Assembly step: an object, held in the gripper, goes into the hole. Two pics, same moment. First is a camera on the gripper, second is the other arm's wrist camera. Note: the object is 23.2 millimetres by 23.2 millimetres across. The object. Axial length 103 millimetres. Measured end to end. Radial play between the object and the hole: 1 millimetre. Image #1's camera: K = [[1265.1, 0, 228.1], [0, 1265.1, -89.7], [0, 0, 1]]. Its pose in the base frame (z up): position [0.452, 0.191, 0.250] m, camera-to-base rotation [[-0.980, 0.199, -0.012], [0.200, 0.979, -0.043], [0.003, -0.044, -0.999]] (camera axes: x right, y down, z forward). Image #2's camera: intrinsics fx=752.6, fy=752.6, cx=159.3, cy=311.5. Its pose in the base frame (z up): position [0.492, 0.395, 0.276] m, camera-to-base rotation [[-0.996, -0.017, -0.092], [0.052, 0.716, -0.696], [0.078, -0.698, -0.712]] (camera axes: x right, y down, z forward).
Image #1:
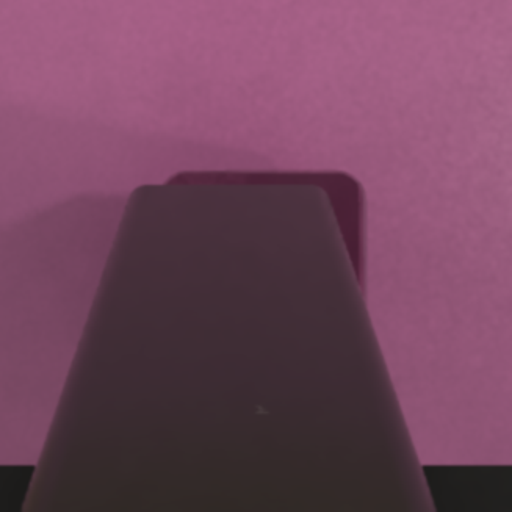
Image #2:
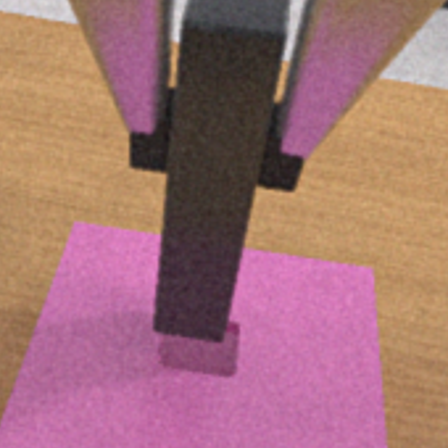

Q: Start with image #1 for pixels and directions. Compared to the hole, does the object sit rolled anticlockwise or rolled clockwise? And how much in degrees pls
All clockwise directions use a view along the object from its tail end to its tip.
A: 0°
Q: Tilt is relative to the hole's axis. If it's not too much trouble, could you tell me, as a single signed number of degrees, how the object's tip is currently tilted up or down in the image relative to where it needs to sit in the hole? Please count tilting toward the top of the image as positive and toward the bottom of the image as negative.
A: +3°
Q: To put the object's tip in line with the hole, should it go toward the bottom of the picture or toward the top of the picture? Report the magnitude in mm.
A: Down, 1.9 mm
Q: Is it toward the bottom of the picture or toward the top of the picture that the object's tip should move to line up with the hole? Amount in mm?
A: Down, 1.9 mm
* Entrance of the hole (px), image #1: (262, 275)
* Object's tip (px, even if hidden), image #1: (228, 283)
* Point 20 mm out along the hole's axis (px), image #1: (267, 321)
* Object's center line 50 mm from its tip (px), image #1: (228, 481)
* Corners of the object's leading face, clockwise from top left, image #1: (138, 192), (319, 192), (319, 373), (138, 373)
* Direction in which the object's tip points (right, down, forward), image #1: [0.00, 0.00, 1.00]
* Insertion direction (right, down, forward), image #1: [0.00, 0.04, 1.00]
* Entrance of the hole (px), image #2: (200, 343)
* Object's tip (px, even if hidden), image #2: (191, 313)
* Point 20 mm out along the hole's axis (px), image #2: (207, 300)
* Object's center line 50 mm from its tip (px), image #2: (210, 191)
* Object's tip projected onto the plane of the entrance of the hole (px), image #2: (188, 336)
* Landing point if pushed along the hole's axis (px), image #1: (228, 260)
